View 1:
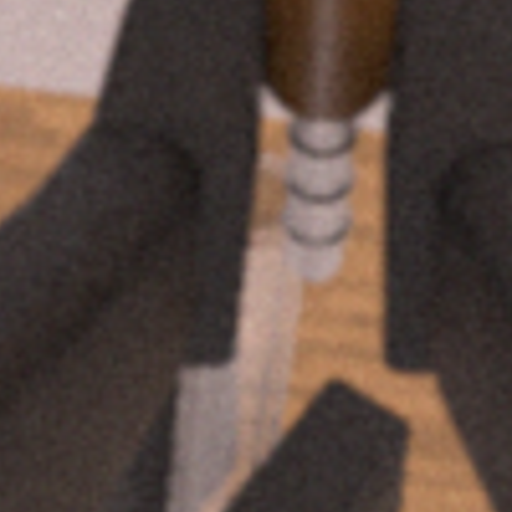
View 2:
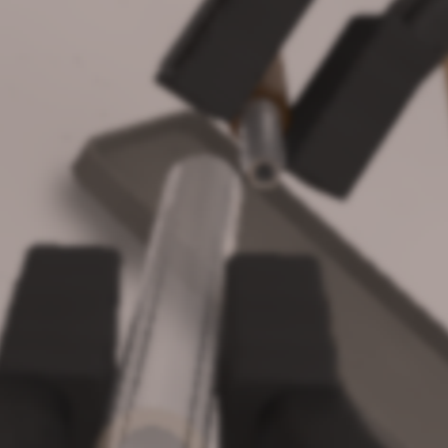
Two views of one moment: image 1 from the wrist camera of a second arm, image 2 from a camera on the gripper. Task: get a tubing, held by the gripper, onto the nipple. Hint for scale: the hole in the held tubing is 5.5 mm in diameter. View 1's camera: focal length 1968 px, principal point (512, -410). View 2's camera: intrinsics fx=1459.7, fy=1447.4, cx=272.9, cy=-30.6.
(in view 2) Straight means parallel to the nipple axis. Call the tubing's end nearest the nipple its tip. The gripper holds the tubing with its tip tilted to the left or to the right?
The tip is tilted to the right.
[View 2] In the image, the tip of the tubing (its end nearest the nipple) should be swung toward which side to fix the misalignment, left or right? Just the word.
left
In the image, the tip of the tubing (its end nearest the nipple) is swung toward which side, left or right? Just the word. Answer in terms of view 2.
right
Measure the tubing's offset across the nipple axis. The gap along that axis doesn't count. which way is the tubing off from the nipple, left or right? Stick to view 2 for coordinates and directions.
left
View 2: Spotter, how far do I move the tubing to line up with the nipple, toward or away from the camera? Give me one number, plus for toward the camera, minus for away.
+1 mm
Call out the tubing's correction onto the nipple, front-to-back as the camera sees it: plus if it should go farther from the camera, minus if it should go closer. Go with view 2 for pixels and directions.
-1 mm
